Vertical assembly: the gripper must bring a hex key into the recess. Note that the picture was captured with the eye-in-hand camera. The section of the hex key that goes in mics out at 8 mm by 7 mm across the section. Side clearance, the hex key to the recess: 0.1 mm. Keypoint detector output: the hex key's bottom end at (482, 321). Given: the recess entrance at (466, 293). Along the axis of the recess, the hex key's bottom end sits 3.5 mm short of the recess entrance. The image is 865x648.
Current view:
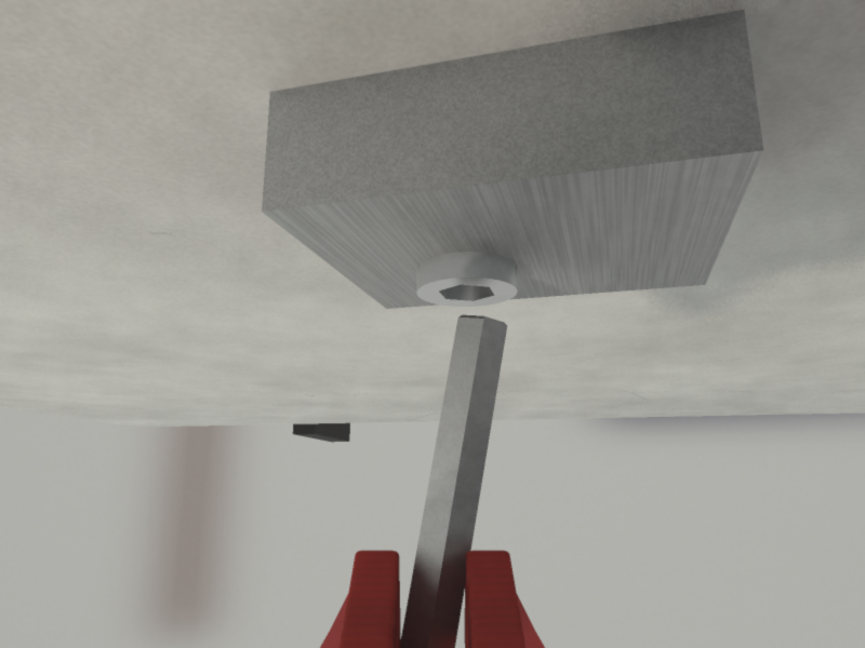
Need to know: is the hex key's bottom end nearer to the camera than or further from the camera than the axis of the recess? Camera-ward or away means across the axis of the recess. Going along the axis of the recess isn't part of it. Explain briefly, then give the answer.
Tip at (482, 321), recess at (466, 293)
Gap along the axis ≈ 3.5 mm
Pushed straight in, it lands at (481, 297)
Its miss has a component of 4.3 px further from the camera
Scale that way ≈ 2.02 px/mm
Offset = 4.3 / 2.02 = 2.1 mm
=> Further
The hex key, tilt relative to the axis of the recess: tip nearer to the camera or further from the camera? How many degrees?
2 degrees nearer
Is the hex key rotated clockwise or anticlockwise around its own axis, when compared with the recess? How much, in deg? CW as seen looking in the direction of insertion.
15 degrees clockwise
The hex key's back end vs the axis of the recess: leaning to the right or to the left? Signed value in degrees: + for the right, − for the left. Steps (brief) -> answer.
Tip at (482, 321)
30 mm back along its center line: (445, 536)
If it were straight, that would be at (486, 542)
The difference has a component of 41.2 px to the left
At about 7.55 px/mm, that's 41.2 / 7.55 = 5.5 mm
Its back end leans asin(5.5 / 30) = 11° that way, so its tip points to the right
=> -11
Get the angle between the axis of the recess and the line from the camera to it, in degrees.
73
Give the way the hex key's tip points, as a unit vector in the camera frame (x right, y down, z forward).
[0.18, -0.97, 0.19]
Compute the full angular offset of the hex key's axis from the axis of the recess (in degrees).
11
